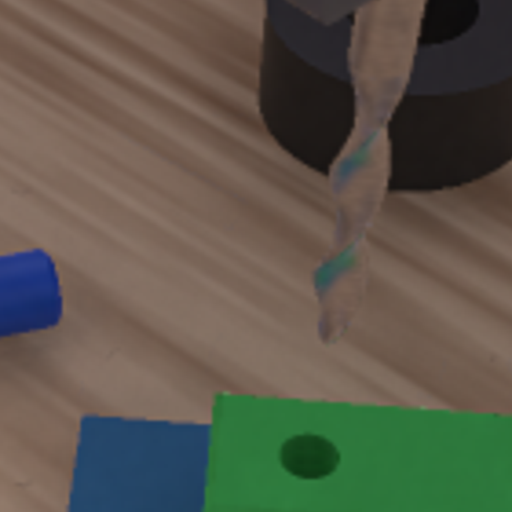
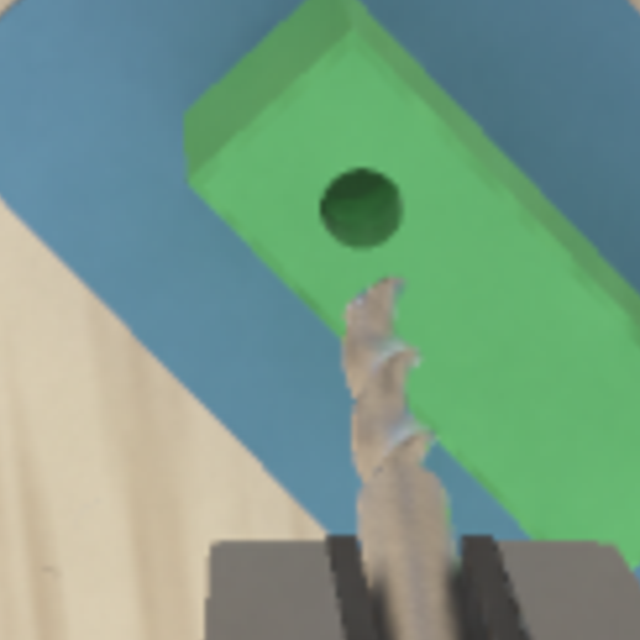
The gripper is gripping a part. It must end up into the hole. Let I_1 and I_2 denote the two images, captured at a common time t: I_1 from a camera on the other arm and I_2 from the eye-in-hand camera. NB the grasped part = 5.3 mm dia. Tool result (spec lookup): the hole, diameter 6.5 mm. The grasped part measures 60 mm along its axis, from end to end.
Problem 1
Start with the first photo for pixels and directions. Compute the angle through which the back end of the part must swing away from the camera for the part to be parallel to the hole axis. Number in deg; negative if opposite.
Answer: 4
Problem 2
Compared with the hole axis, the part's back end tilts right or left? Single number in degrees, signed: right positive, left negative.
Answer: 2
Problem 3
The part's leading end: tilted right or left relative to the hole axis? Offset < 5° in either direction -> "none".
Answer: none
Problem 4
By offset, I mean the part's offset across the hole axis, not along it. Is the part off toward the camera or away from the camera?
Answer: toward the camera
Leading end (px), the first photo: x=330, y=324
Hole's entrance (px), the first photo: x=309, y=456
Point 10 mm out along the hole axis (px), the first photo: x=317, y=392
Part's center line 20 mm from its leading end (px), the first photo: x=358, y=176
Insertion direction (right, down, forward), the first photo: [0.01, 0.62, 0.78]
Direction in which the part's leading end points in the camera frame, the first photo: [-0.01, 0.56, 0.83]
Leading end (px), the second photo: x=375, y=300
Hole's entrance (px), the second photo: x=361, y=208
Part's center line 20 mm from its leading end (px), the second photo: x=390, y=413
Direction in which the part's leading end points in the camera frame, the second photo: [0.07, -0.22, 0.97]
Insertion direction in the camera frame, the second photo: [0.04, -0.15, 0.99]
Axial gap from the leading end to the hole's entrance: 20.9 mm
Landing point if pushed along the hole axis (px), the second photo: x=354, y=221
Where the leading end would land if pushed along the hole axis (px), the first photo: x=312, y=464
